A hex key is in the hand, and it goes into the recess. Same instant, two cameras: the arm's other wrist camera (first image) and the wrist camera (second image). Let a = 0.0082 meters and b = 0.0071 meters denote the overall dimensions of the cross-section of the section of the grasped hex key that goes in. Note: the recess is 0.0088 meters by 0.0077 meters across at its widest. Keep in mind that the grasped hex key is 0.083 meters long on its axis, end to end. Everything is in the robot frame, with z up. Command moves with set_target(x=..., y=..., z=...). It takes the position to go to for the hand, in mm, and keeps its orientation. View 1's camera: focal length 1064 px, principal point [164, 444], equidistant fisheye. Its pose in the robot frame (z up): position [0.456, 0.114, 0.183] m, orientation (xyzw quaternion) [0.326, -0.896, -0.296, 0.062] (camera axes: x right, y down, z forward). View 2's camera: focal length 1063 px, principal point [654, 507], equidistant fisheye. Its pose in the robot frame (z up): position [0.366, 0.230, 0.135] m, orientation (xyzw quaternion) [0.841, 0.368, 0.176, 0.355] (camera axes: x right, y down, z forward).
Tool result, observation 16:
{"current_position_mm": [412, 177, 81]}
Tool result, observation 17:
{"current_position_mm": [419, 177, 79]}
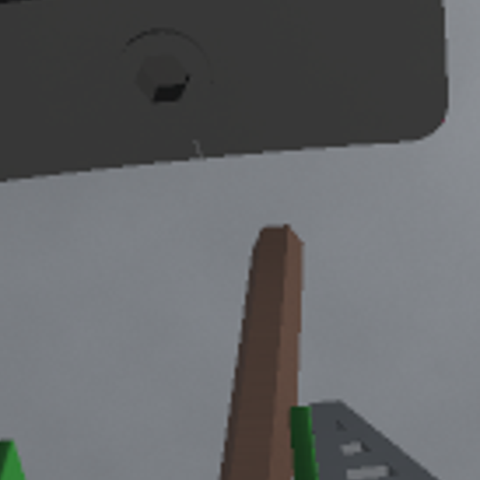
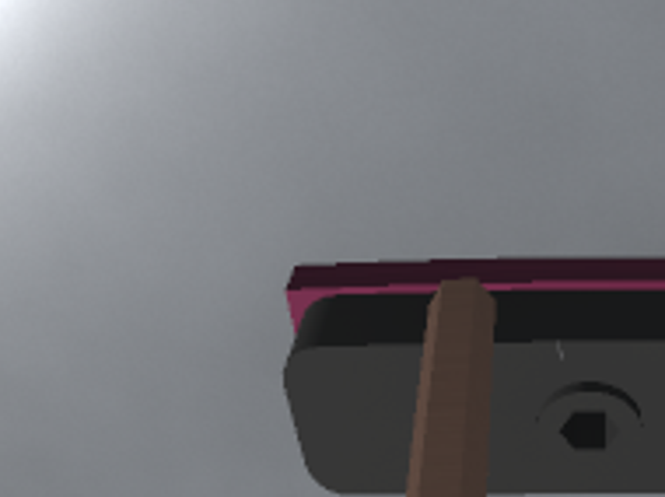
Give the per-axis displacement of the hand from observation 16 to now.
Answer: [7, 0, -2]
